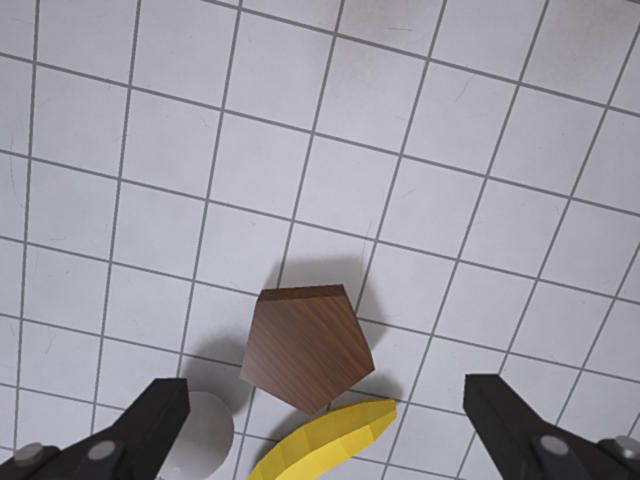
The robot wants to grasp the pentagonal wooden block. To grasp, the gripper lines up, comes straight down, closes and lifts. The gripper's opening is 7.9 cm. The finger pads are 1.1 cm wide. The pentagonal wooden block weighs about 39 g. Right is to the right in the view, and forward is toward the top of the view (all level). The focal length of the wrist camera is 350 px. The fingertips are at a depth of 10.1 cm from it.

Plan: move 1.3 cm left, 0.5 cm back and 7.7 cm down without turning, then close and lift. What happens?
The fingers miss it, and close on air.

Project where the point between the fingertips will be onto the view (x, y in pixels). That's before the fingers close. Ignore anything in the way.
(297, 301)

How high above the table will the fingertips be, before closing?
2.3 cm

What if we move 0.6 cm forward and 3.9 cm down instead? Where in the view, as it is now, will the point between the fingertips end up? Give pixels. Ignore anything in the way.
(324, 314)

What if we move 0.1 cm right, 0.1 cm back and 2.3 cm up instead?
(331, 462)

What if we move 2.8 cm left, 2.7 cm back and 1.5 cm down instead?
(244, 432)

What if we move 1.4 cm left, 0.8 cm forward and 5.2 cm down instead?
(292, 296)
